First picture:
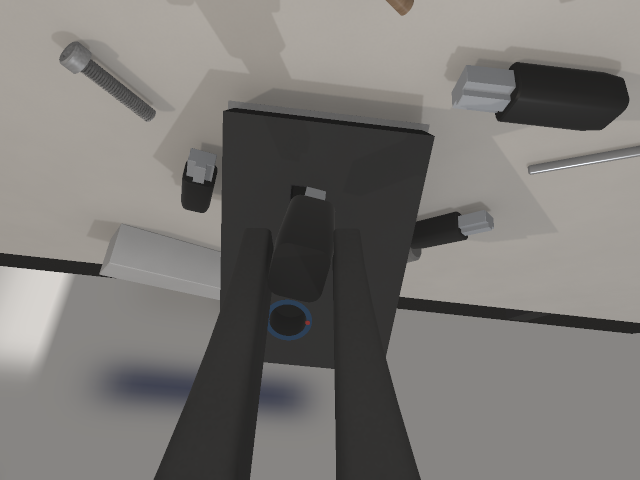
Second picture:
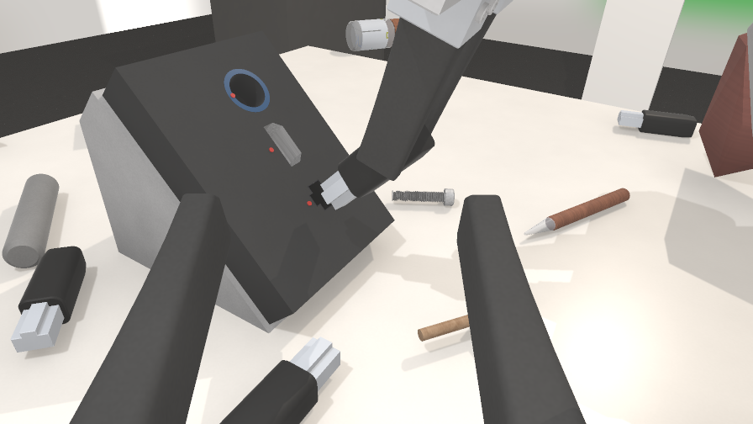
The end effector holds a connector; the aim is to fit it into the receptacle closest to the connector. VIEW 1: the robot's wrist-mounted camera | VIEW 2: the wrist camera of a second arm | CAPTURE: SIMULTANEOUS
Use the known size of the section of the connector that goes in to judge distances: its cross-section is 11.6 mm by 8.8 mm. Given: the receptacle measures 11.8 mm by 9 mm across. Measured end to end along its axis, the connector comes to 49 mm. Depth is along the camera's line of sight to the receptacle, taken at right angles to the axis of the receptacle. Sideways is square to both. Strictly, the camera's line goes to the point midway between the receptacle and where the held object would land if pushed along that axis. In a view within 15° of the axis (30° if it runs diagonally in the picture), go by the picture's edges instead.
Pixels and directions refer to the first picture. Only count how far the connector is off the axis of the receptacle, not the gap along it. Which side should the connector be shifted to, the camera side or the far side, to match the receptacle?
The far side, 3.0 mm.
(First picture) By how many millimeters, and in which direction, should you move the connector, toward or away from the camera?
3.0 mm away from the camera
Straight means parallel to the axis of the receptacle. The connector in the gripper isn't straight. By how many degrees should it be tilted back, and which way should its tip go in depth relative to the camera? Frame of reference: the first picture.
2°, tip away from the camera
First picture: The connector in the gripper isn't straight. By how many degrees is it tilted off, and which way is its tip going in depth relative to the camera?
2°, tip toward the camera
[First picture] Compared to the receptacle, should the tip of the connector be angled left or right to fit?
Left.
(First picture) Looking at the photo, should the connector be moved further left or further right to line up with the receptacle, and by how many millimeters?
Further left, 4.8 mm
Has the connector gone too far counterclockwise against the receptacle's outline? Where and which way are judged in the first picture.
No
